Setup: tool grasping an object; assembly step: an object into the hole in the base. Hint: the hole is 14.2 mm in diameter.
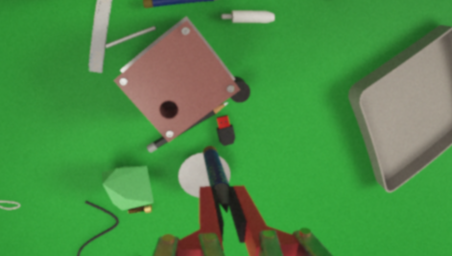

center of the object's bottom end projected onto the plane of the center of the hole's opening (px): (208, 145)
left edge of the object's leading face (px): (204, 152)
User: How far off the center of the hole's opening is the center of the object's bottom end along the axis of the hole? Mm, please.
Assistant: Hard to tell from this far: roughly 3 to 26 mm. A closer look would settle it.
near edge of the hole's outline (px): (167, 100)
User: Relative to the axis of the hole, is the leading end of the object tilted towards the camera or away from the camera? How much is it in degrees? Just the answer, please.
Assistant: 7 degrees away
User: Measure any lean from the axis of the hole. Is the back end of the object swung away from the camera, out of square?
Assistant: No
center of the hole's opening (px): (168, 109)
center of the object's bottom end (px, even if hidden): (209, 152)
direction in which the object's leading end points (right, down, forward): [0.00, -0.33, 0.95]
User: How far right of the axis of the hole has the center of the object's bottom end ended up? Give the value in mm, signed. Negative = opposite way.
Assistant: 29
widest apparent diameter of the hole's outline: 19 px
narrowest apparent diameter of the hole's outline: 18 px
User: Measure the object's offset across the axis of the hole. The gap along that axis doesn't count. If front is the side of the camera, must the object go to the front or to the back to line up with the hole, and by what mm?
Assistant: To the front, 32 mm.
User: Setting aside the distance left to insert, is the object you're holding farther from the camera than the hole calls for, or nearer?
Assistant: Farther
